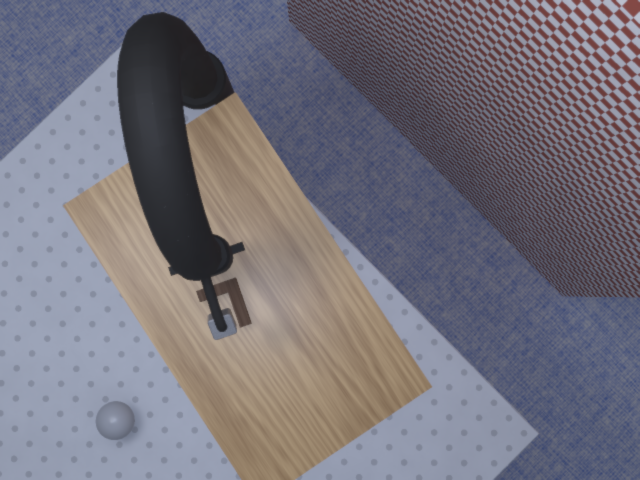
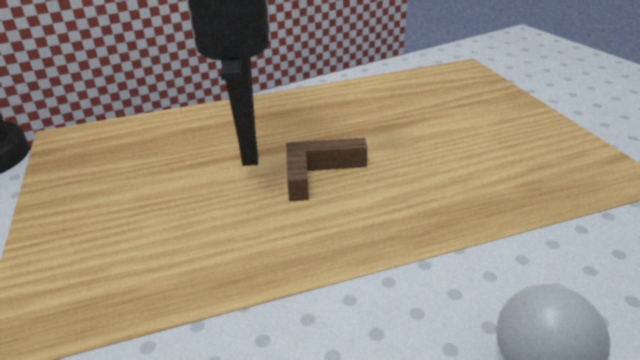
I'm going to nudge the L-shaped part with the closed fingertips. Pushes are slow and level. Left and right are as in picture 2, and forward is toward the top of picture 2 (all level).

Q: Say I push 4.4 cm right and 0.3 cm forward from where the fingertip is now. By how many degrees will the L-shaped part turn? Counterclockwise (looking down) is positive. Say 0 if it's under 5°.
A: 0
